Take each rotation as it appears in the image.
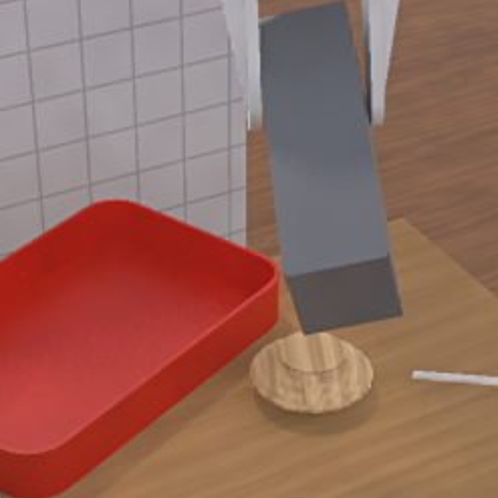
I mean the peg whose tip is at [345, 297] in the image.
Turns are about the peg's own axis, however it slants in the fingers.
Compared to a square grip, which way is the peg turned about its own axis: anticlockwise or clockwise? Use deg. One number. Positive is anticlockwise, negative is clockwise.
14
